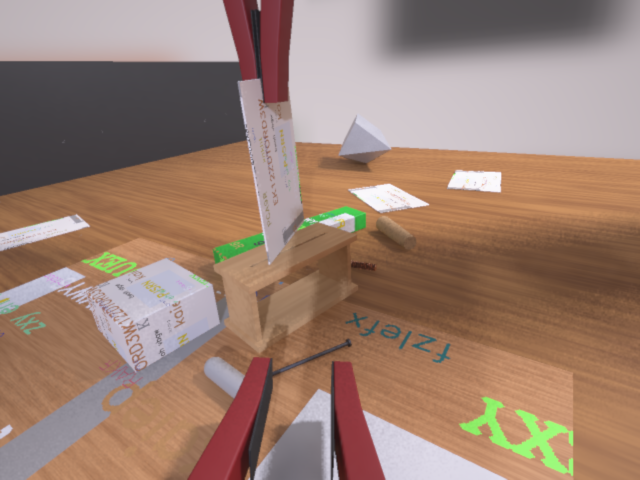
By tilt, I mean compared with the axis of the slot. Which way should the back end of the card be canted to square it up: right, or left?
It should be canted right.

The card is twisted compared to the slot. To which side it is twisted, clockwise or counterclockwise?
Counterclockwise

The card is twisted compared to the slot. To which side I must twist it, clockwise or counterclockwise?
Clockwise

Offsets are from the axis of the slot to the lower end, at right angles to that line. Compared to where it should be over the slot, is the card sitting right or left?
left

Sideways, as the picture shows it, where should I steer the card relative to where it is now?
Further right

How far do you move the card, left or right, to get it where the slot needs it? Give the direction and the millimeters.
2 mm right

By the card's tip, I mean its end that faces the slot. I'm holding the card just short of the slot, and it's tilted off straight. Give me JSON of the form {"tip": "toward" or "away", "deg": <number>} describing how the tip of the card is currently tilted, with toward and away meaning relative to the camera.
{"tip": "away", "deg": 2}

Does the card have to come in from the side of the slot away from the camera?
Yes

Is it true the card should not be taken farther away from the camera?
Yes

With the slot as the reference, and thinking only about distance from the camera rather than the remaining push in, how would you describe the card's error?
Further from the camera than the target
